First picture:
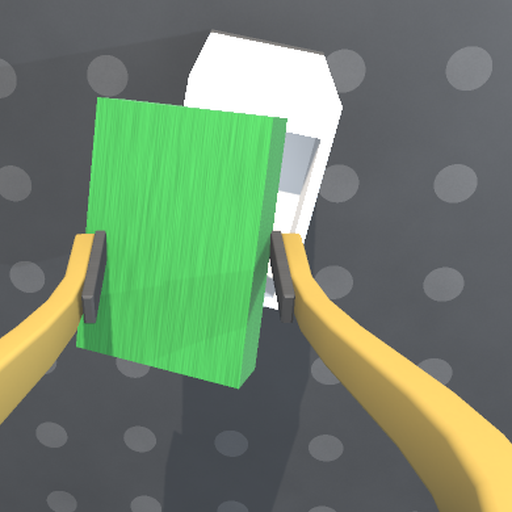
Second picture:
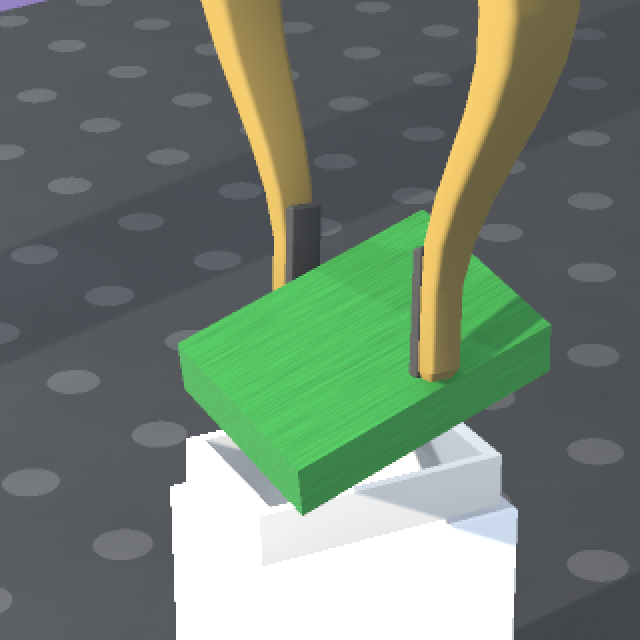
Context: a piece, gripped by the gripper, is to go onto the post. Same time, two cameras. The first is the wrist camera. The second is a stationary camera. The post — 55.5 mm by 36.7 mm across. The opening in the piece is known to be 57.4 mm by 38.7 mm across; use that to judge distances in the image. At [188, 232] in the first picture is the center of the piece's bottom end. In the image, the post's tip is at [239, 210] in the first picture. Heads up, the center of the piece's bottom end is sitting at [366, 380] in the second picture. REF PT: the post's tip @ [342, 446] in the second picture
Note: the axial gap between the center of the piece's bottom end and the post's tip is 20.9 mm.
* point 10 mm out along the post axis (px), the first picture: [237, 226]
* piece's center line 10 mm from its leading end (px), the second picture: [364, 346]
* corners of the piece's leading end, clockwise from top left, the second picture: [184, 390], [424, 256], [549, 371], [302, 517]
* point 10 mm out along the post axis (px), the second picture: [342, 404]
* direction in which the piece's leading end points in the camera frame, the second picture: [0.07, 0.65, 0.76]
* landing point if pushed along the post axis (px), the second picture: [366, 472]
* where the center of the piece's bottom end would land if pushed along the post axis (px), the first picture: [197, 199]
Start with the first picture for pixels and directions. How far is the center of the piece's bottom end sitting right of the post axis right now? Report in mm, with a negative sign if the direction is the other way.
-12
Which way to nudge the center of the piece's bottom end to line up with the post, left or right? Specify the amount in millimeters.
right, 12 mm
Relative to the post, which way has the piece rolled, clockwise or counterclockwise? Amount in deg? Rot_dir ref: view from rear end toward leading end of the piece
counterclockwise, 8 degrees
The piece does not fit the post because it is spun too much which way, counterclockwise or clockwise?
counterclockwise
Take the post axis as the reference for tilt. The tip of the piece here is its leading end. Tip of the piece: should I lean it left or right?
Left.
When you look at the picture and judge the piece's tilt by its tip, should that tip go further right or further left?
The tip should go further left.
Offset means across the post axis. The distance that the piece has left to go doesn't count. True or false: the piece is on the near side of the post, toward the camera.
True
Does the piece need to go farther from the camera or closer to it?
Farther from the camera, by 1 mm.
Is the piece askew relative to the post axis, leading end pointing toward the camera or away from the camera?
away
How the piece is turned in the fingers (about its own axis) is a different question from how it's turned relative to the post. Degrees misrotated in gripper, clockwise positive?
+7°
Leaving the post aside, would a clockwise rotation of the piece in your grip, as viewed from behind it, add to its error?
Yes
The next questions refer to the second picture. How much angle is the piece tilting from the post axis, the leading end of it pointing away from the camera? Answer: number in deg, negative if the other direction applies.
+21
